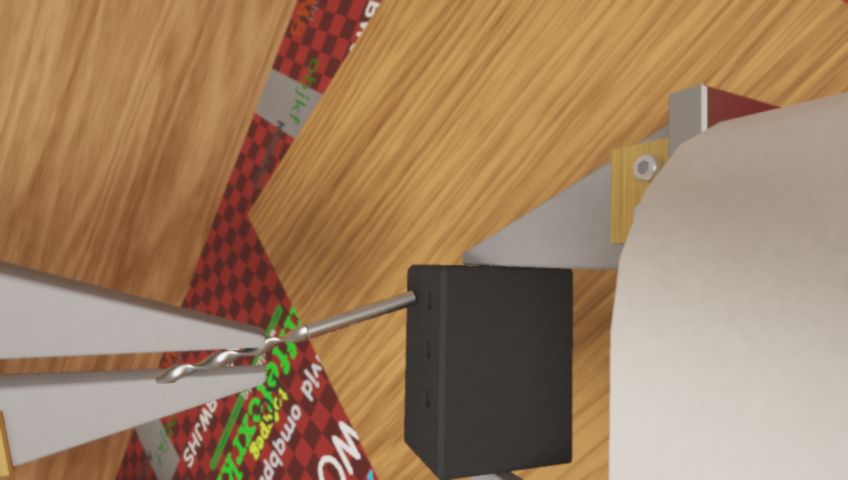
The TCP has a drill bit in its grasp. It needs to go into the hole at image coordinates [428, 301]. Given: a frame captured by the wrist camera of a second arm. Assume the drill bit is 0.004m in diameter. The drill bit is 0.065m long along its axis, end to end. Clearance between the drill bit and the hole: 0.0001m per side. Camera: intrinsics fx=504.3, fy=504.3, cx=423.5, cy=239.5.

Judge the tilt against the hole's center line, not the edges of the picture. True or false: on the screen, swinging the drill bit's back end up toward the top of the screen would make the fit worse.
False
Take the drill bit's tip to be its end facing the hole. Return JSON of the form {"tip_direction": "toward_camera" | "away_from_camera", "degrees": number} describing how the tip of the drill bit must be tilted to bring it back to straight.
{"tip_direction": "away_from_camera", "degrees": 8}
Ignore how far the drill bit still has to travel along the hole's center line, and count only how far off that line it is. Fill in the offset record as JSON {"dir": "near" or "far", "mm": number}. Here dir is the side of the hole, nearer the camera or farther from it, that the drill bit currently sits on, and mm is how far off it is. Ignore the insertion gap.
{"dir": "far", "mm": 8}
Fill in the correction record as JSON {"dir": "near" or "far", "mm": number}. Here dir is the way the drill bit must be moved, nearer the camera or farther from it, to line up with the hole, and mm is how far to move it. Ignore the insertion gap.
{"dir": "near", "mm": 8}
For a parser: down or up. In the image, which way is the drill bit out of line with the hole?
up
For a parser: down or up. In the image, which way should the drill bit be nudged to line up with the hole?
down
